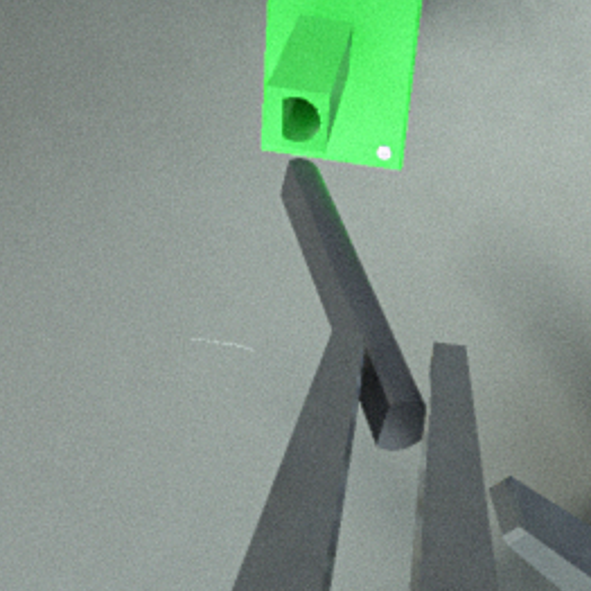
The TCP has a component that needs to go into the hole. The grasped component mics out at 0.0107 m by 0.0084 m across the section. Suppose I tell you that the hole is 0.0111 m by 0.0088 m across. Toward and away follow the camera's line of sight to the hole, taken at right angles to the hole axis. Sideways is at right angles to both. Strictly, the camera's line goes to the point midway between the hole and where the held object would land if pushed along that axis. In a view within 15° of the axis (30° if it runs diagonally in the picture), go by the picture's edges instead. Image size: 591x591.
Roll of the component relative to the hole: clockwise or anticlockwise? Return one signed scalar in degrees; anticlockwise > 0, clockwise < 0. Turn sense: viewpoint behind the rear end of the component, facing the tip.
-10
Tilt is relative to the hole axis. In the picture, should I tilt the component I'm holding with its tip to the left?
No
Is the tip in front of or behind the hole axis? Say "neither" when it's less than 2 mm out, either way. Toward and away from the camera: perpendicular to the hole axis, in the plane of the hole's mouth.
behind
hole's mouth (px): [296, 120]
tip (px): [297, 179]
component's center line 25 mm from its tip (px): [321, 236]
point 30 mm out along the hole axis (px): [276, 174]
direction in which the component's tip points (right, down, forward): [-0.36, -0.59, 0.72]
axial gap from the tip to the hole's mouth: 13.2 mm
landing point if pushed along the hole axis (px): [305, 156]
